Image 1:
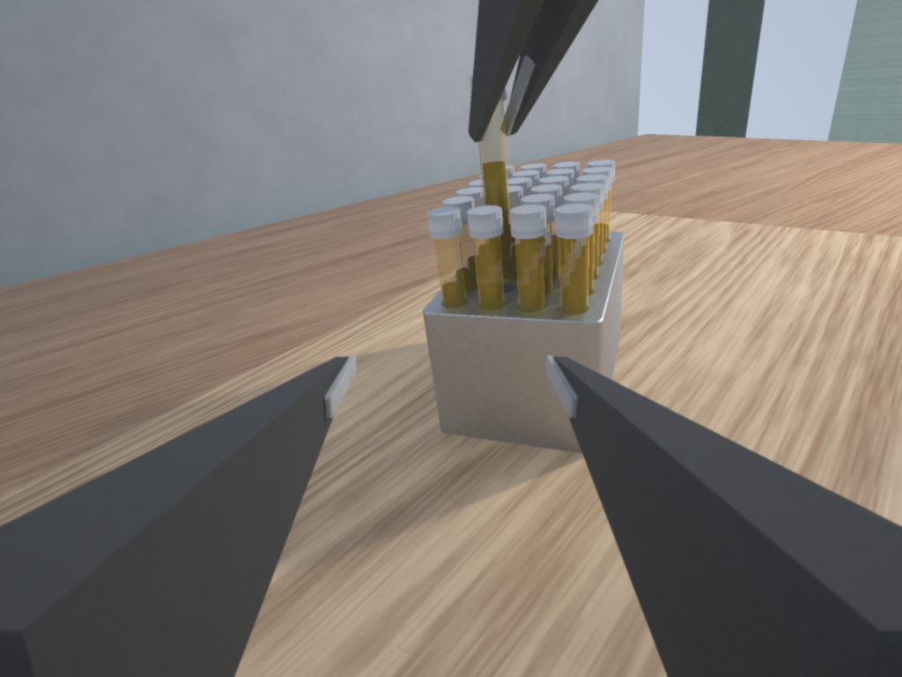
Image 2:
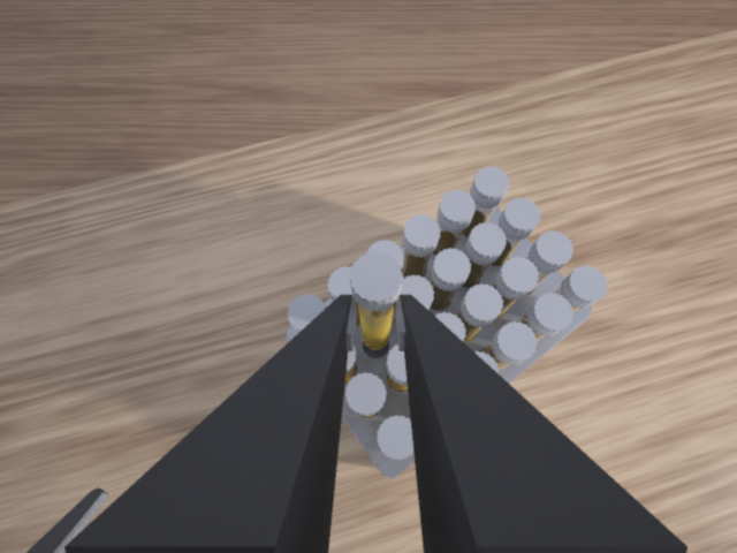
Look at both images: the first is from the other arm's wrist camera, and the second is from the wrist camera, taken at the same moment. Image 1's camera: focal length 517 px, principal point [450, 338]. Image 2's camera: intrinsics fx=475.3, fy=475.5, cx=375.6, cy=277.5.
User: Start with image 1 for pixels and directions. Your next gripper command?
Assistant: It's lined up and straight, so push it straight in.
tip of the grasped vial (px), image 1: [500, 257]
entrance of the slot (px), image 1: [503, 288]
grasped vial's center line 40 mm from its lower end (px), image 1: [492, 152]
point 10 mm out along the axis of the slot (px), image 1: [501, 265]
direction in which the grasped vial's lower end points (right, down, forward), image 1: [0.11, 0.88, 0.46]
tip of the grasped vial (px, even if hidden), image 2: [376, 336]
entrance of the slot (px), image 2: [375, 344]
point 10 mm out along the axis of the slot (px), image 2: [375, 339]
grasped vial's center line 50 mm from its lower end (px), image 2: [376, 295]
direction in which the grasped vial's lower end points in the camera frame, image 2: [0.00, 0.33, 0.94]
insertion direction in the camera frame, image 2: [0.00, 0.33, 0.94]
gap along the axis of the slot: 13.1 mm
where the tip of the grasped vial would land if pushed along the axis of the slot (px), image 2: [376, 344]
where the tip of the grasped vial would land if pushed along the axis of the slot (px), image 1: [502, 288]
